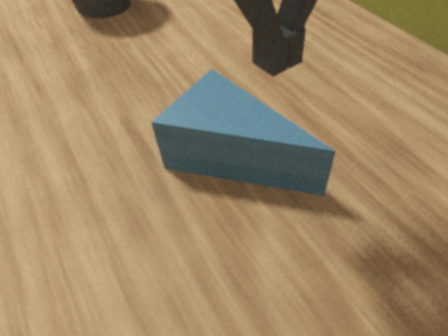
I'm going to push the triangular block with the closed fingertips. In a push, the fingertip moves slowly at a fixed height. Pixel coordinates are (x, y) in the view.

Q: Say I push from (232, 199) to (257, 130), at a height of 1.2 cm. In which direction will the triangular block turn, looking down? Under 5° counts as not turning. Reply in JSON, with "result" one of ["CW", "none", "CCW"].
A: {"result": "CCW"}
